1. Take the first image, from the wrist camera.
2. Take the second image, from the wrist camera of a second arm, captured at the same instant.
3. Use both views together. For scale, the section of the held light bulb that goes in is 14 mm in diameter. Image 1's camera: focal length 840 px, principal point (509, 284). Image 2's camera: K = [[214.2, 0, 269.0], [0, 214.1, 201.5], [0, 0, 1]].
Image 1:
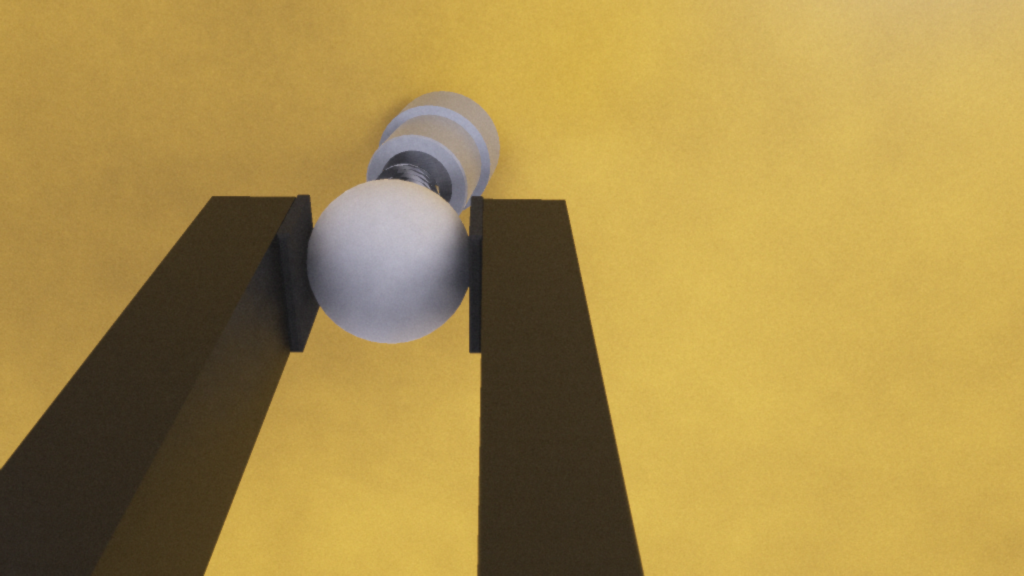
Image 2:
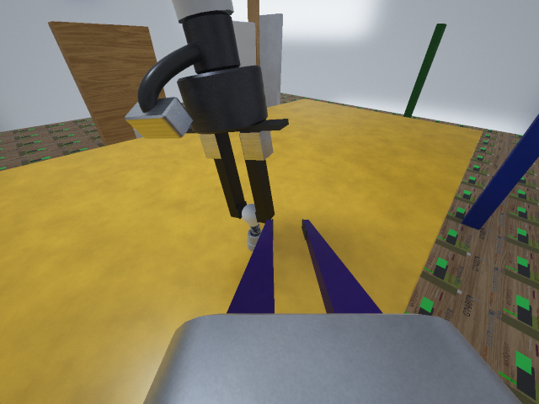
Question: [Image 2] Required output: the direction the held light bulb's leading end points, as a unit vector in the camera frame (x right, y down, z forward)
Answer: [0.15, 0.85, 0.51]
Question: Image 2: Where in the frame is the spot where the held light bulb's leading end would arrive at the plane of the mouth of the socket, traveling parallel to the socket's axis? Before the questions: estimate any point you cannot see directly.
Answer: (256, 232)
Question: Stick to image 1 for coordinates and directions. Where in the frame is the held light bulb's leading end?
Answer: (406, 194)
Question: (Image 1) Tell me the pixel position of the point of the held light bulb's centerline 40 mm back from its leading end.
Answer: (384, 286)
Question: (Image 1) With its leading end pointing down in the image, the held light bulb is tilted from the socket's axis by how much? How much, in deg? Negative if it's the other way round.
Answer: -1
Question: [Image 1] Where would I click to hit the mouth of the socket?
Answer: (416, 185)
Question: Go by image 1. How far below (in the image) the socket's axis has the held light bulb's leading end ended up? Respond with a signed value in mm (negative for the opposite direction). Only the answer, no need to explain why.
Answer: 1
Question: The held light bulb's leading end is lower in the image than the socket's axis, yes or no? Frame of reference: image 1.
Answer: Yes
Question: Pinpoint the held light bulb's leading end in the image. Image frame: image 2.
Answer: (255, 231)
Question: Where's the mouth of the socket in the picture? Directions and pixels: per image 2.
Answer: (255, 232)
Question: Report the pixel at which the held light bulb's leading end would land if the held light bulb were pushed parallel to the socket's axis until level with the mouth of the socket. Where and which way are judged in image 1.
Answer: (410, 188)
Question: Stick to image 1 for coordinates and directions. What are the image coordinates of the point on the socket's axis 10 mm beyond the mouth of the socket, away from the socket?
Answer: (402, 203)
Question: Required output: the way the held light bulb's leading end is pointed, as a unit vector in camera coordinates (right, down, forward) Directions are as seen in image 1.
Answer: [-0.02, -0.47, 0.88]
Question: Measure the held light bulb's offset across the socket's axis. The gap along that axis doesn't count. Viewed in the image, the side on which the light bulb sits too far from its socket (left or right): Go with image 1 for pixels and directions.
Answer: Left
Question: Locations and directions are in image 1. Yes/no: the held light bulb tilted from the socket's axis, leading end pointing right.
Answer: No
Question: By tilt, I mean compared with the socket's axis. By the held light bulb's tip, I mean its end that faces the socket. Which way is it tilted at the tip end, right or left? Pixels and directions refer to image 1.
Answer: left
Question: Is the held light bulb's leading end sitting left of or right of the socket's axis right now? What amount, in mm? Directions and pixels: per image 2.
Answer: Right, 1 mm
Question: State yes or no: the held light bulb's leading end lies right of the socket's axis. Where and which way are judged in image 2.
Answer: Yes
